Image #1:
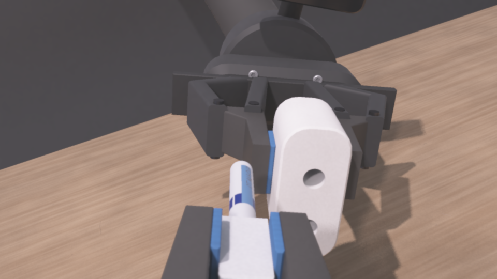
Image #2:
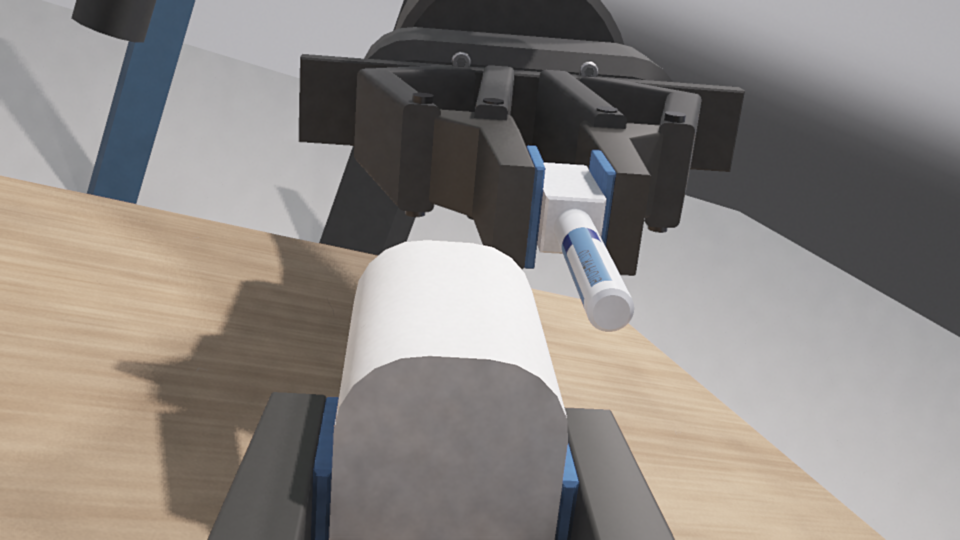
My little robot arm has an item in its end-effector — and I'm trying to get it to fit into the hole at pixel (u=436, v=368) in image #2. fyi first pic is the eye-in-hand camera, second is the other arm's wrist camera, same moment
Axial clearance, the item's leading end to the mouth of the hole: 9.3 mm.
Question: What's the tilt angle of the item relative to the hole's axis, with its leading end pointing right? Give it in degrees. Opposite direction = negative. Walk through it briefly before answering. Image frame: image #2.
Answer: Leading end at [611, 312]
50 mm back along its center line: [563, 205]
If it were straight, that would be at [563, 205]
The difference has a component of 0.0 px right
At about 5.31 px/mm, that's 0.0 / 5.31 = 0.0 mm
Its tail end leans asin(0.0 / 50) = 0° that way
So: 0
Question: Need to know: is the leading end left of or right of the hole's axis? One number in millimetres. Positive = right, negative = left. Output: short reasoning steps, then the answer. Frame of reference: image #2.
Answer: Leading end at [611, 312], hole at [436, 368]
Gap along the axis ≈ 9.3 mm
Pushed straight in, it lands at [624, 340]
Its miss has a component of 188.6 px right
Scale that way ≈ 7.52 px/mm
Offset = 188.6 / 7.52 = 25.1 mm
So: 25.1
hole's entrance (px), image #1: [314, 179]
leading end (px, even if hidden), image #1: [241, 170]
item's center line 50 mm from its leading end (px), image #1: [243, 266]
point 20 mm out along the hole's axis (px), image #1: [323, 208]
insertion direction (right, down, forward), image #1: [-0.02, -0.36, 0.93]
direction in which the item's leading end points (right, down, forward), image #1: [-0.02, -0.36, 0.93]
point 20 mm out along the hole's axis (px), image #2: [434, 308]
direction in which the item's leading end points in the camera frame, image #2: [0.06, 0.36, -0.93]
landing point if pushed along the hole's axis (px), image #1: [241, 158]
